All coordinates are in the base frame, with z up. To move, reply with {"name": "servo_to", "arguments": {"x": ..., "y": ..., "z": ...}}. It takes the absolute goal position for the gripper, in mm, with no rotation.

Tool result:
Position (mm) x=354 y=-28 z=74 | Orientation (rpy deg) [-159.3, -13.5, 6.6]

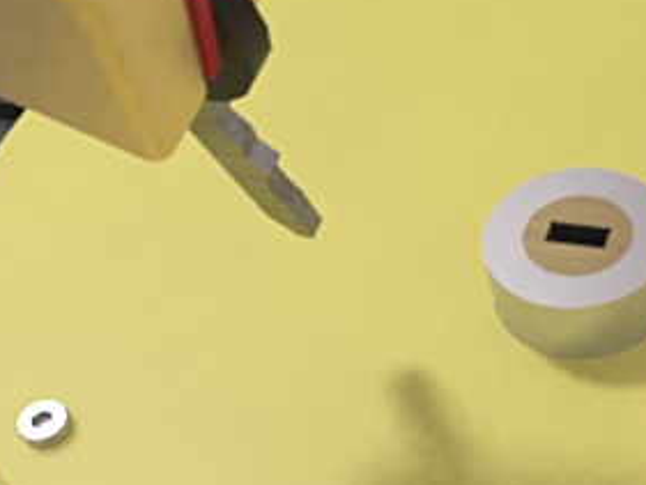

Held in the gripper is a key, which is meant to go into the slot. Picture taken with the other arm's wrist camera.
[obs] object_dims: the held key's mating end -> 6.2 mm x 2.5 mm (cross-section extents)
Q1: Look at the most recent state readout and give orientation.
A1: [-159.3, -13.5, 6.6]
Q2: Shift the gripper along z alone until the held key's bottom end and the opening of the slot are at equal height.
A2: {"name": "servo_to", "arguments": {"x": 354, "y": -28, "z": 67}}
